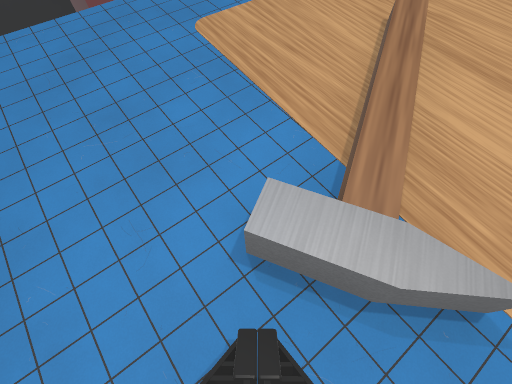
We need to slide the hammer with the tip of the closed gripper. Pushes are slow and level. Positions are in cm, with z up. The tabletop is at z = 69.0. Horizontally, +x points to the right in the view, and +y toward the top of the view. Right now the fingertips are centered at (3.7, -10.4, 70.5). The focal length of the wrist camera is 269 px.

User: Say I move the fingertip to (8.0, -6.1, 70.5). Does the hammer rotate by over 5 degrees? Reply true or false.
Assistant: false
